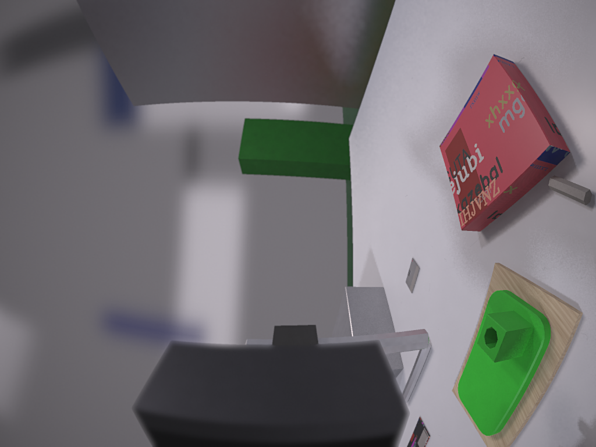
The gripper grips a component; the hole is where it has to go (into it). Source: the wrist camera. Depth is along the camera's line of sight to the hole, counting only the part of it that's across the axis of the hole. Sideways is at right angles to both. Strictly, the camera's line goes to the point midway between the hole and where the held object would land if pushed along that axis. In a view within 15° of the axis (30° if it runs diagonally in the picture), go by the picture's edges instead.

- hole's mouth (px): [490, 338]
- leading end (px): [425, 338]
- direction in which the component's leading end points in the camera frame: [1.00, -0.02, 0.01]
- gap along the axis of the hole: 35.7 mm
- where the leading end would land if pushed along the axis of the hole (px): [487, 331]
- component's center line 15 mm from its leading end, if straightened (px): [394, 340]
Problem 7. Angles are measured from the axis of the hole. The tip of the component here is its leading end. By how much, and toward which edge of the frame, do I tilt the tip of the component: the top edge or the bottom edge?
3° toward the bottom edge
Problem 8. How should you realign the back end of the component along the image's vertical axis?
Tilt it up
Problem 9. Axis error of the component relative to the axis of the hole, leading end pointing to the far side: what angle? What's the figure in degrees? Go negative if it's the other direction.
-3
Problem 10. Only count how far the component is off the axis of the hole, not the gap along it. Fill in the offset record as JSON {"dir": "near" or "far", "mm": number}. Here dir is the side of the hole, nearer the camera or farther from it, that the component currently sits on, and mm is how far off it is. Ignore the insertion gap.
{"dir": "far", "mm": 2.5}
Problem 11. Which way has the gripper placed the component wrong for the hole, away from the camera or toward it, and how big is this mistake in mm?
Away from the camera, 2.5 mm.
